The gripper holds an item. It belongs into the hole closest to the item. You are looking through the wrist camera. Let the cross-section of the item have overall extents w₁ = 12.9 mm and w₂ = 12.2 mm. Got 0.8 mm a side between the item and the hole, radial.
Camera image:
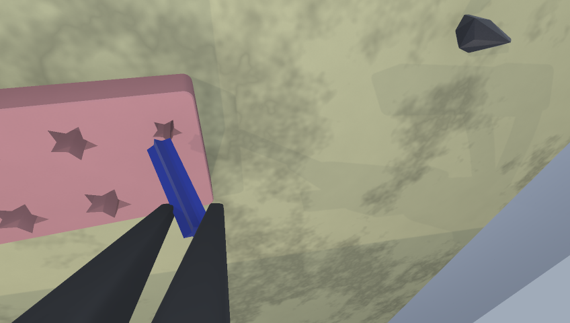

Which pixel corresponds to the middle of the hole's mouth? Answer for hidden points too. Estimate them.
(166, 131)

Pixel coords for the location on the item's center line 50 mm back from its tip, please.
(196, 226)

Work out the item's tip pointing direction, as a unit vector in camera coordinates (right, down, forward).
[-0.52, -0.73, 0.45]

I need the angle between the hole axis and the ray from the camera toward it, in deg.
34°

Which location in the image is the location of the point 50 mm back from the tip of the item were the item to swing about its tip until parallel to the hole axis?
(156, 222)

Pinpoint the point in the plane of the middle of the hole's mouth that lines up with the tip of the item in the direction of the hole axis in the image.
(161, 130)

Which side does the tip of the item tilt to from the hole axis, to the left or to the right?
left

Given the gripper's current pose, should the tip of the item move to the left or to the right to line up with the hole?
right

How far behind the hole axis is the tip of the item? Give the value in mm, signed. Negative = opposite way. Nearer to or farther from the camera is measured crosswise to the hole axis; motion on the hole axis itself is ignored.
-0.5

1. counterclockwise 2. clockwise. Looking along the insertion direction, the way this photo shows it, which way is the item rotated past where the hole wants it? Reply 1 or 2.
2

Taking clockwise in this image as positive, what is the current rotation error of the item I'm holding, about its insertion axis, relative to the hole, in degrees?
+21°

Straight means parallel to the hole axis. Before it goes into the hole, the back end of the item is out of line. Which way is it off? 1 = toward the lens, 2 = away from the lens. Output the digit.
2
